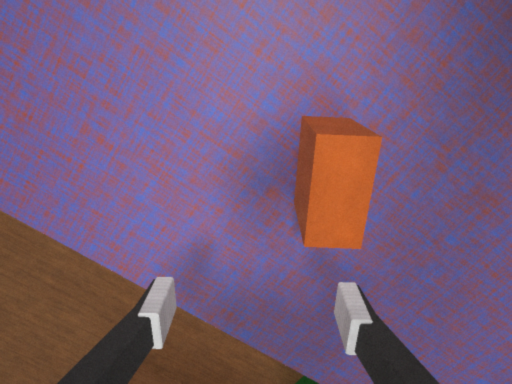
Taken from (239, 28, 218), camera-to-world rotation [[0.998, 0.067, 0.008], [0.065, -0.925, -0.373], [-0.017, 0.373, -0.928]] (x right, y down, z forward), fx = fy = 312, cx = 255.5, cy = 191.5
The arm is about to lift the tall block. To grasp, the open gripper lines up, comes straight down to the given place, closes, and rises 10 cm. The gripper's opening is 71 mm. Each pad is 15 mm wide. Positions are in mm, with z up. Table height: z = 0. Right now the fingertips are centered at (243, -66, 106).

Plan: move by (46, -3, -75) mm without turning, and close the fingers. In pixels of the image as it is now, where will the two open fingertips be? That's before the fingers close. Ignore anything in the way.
(273, 225) and (379, 228)

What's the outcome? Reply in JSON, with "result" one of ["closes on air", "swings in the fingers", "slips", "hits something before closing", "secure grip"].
{"result": "secure grip"}

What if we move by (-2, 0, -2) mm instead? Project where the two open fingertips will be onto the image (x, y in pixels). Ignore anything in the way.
(173, 289) and (331, 294)

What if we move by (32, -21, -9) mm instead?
(245, 318) and (389, 322)

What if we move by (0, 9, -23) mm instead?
(186, 247) and (328, 251)

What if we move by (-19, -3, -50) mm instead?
(165, 239) and (284, 242)
